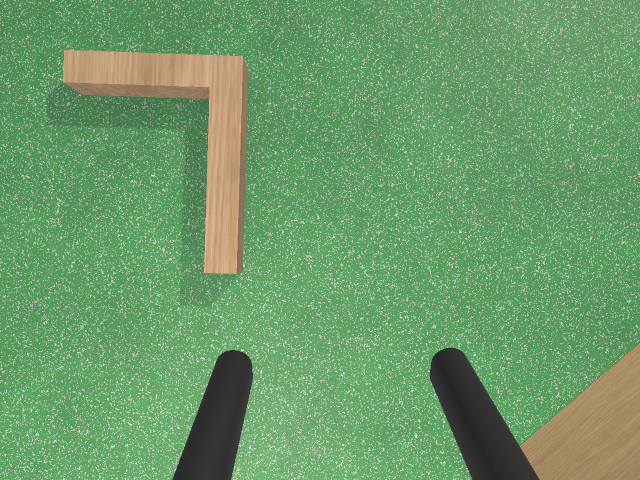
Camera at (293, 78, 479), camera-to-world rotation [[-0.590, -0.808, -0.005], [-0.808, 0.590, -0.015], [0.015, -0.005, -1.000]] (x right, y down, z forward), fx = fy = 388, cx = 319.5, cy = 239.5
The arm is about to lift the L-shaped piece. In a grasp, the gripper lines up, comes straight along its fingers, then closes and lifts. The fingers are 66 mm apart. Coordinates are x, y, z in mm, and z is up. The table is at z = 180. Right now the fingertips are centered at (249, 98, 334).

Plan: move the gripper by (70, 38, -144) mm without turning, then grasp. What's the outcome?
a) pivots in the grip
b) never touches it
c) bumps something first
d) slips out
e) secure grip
e

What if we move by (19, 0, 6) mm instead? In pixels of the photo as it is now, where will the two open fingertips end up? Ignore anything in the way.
(218, 331) and (403, 330)

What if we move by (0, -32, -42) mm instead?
(319, 301) and (456, 300)

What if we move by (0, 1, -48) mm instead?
(266, 338) and (399, 337)

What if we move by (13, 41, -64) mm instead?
(194, 356) and (317, 354)
